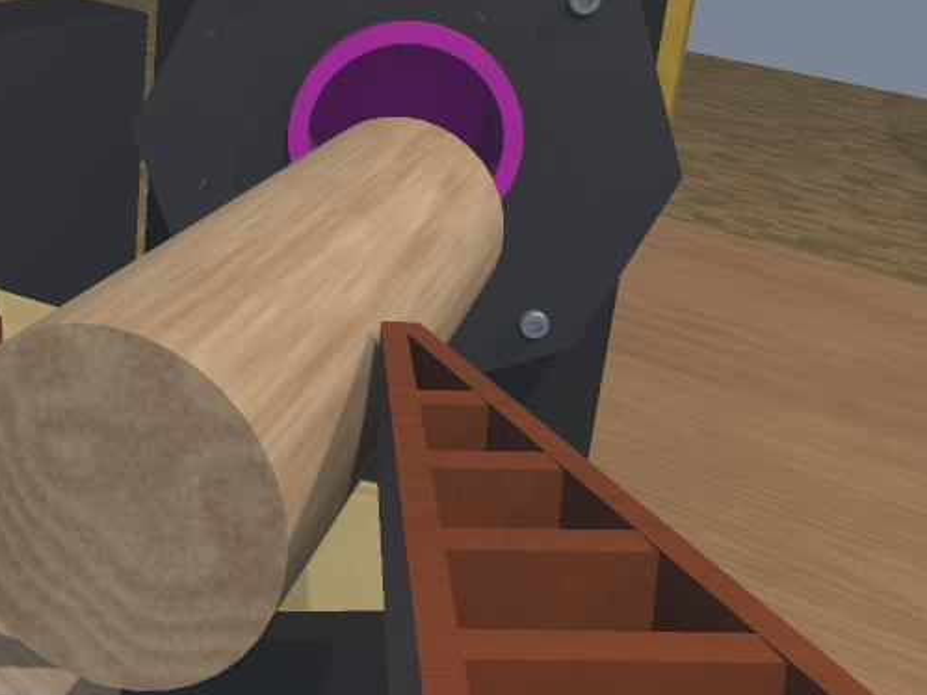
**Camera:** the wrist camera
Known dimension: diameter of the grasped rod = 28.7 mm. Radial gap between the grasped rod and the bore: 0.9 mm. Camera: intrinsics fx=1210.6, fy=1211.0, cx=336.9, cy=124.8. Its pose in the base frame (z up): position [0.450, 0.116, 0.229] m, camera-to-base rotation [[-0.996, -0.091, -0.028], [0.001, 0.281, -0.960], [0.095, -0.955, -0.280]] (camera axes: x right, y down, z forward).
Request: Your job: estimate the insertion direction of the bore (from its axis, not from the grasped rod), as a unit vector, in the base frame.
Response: [0.00, -1.00, 0.00]
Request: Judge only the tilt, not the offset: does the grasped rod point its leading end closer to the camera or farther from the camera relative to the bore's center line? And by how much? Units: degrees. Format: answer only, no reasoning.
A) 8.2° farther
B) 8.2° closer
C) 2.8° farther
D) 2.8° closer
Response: A
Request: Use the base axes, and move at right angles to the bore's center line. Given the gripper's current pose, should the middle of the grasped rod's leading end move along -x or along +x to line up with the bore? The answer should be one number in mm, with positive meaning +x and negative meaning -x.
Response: -2
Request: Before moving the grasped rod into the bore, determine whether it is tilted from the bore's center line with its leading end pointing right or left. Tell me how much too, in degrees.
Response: 17.0° right
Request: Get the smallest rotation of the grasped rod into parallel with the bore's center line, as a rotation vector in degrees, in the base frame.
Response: [-3, 0, 18]
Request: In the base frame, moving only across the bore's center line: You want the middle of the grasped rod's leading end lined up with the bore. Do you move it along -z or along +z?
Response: +z
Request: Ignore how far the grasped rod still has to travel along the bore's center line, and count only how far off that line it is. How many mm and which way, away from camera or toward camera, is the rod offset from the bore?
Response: 3 mm away from the camera.
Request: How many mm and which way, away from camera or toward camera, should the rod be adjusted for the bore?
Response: 3 mm toward the camera.
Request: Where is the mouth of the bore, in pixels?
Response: (405, 139)
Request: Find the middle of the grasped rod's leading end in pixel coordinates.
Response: (399, 220)
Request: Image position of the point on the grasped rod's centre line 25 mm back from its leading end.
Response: (343, 275)
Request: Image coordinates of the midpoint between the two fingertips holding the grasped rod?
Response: (192, 390)
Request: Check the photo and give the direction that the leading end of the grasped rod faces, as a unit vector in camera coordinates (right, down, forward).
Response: [0.31, -0.18, 0.93]
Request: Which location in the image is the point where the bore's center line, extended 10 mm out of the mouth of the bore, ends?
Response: (409, 159)
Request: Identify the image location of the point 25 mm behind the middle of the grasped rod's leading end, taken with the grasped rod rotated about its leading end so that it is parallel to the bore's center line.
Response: (410, 296)
